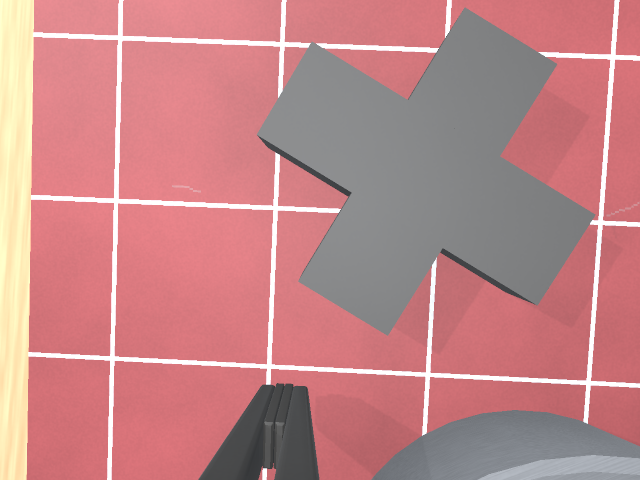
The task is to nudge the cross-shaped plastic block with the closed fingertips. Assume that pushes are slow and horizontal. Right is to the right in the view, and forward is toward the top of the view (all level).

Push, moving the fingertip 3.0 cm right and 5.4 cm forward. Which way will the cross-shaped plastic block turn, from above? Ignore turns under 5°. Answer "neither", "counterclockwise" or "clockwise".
neither

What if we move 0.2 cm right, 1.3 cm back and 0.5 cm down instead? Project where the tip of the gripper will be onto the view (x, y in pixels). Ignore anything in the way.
[292, 441]

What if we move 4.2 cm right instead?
[447, 403]

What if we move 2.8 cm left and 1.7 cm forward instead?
[175, 336]

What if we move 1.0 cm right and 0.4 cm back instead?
[321, 418]

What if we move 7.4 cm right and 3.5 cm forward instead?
[573, 270]
